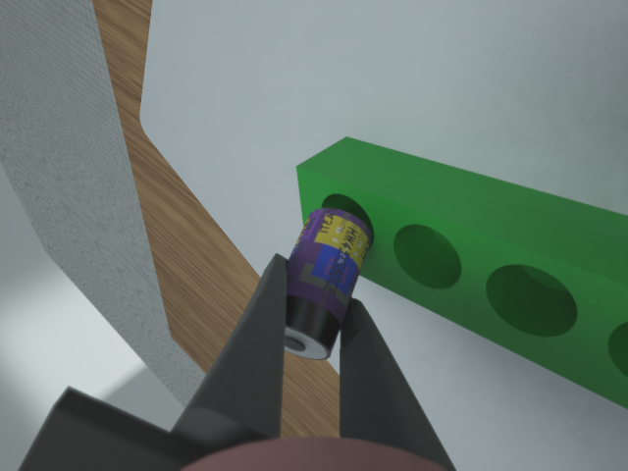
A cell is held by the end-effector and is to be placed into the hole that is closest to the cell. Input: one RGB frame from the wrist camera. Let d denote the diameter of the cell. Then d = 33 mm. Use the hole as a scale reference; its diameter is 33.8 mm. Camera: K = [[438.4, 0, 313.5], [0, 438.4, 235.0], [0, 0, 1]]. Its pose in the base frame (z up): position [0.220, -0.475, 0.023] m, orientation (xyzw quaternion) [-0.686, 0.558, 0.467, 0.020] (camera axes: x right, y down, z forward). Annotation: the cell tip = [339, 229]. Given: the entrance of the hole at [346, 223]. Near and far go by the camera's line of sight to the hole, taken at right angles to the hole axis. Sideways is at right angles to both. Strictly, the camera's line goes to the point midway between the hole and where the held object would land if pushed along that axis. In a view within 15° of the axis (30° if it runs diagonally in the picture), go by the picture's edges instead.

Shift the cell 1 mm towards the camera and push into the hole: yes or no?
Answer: No. That move goes the wrong way. Swing the cell's tail end 25 degrees up in the image, pivoting on its tip. Shift the cell 1 mm away from the camera. Then guide it straight in.

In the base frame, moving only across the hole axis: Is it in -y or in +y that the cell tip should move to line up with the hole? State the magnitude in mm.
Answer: +y, 1 mm

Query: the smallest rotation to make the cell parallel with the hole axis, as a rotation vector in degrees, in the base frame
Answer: [-19, 16, 0]

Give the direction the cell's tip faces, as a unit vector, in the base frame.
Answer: [0.27, 0.32, -0.91]

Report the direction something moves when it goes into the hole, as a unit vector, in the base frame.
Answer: [0.00, 0.00, -1.00]
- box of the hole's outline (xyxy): [321, 193, 373, 252]
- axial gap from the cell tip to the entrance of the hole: 7 mm
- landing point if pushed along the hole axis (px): [347, 222]
